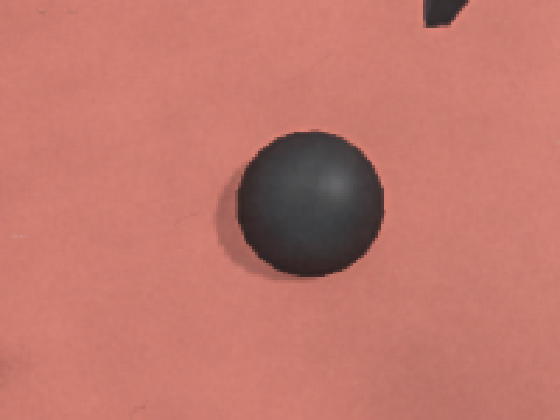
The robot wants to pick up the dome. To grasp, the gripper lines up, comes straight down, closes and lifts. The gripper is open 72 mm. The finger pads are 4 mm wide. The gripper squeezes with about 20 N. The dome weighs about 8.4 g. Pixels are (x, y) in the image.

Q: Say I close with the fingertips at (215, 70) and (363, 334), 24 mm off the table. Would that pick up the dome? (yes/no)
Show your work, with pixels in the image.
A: Way in: clear.
Between the pads: nothing. They close 6 mm short of it.
Answer: no
